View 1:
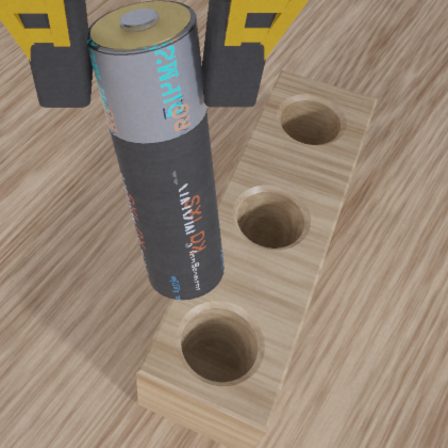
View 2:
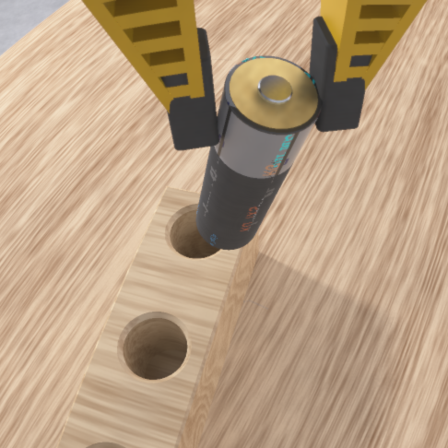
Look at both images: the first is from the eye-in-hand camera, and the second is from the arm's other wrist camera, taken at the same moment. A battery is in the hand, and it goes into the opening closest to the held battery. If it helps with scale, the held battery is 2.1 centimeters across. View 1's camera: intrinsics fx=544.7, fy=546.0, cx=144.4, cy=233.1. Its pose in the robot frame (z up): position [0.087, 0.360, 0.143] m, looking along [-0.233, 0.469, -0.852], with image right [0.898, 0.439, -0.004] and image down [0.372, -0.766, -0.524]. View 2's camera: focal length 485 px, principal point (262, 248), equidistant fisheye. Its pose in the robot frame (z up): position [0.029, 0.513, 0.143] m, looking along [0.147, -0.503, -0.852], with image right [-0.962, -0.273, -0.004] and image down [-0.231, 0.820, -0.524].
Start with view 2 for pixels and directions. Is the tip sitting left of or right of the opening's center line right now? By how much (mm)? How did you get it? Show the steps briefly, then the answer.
Tip at (227, 220), opening at (198, 230)
Gap along the axis ≈ 21.5 mm
Pushed straight in, it lands at (230, 253)
Its miss has a component of 28.4 px right
Scale that way ≈ 2.64 px/mm
Offset = 28.4 / 2.64 = 10.8 mm
Answer: right, 10.8 mm

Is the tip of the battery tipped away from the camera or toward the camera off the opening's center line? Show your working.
Tip at (227, 220)
50 mm back along its center line: (255, 141)
If it were straight, that would be at (214, 108)
The difference has a component of 32.5 px toward the camera
At about 2.77 px/mm, that's 32.5 / 2.77 = 11.7 mm
Its top leans asin(11.7 / 50) = 14° that way, so its tip points away from the camera
Answer: away

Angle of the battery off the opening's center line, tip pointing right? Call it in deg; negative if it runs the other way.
-10

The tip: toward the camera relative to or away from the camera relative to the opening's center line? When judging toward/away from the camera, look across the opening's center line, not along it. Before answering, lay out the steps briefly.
View 2: tip at (227, 220), opening at (198, 230)
View 1: tip at (185, 270), opening at (220, 341)
Let g be the gap along the axis, d the offset away from view 2's camera, and s the offset to the right in view 2
s ≈ 10.7 mm
In view 2 it looks 1.3 mm out along the axis: 0.57 g + 0.82 d - 0.04 s = 1.3
In view 1 it looks 15.2 mm out along the axis: 0.37 g - 0.87 d - 0.34 s = 15.2
Solving: g = 21.2 mm, d = -12.6 mm
Answer: toward
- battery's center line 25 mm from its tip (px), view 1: (173, 203)
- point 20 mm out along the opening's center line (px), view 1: (228, 315)
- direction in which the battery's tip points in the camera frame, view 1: [0.17, 0.70, 0.69]
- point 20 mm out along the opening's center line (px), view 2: (191, 199)
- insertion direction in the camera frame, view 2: [0.00, 0.52, 0.85]
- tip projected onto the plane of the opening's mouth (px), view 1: (181, 303)
